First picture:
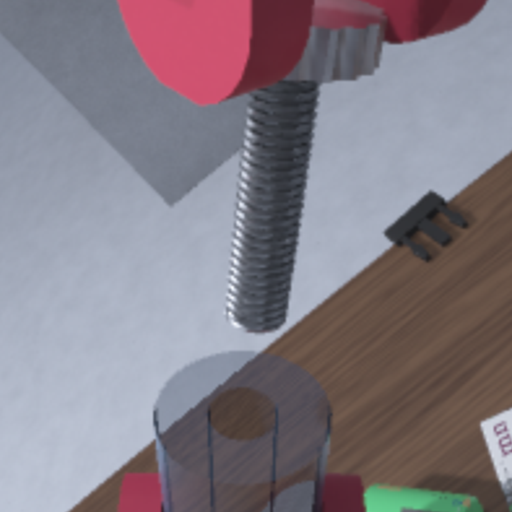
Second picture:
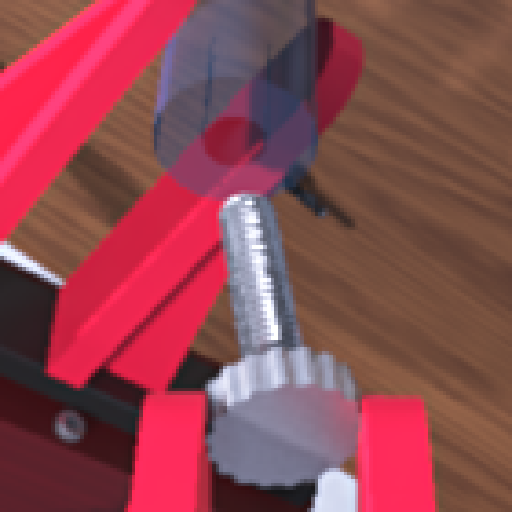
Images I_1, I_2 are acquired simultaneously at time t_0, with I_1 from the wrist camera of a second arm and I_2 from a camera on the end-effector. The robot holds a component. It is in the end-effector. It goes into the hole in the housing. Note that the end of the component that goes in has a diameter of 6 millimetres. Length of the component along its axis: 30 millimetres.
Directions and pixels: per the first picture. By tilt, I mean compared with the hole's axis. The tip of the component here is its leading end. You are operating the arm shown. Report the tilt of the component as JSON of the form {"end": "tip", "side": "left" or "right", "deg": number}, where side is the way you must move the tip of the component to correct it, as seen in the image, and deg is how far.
{"end": "tip", "side": "right", "deg": 5}

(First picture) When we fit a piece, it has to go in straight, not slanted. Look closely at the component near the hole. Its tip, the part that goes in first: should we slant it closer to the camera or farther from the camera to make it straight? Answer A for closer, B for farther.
B

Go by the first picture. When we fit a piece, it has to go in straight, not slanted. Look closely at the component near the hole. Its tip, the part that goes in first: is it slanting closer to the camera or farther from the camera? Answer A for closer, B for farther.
A

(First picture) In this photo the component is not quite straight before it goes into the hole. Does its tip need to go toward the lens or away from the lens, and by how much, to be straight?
Away from the lens, 7°

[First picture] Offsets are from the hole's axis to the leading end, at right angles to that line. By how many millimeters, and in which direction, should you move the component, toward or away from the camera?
1.4 mm toward the camera

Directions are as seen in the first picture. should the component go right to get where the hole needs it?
no

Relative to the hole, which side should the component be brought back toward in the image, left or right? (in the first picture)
Left
